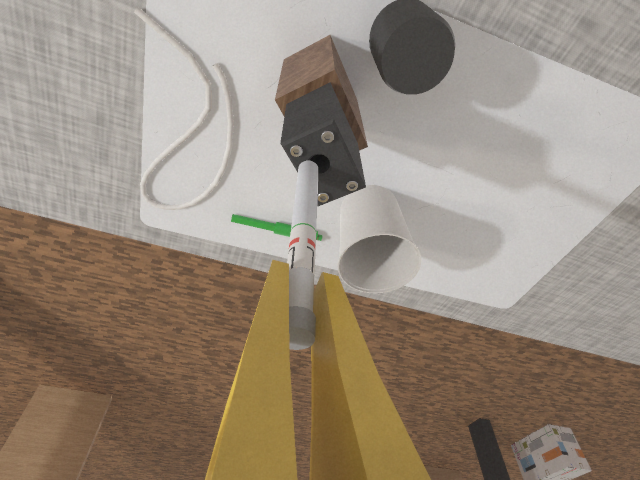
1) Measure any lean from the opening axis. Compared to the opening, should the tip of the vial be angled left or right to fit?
Left.
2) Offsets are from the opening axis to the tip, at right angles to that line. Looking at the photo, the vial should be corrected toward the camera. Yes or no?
Yes
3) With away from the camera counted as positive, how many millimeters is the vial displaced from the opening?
1.6 mm
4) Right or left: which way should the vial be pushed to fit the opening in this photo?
It should be pushed to the right.
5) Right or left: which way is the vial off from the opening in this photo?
It's off to the left.
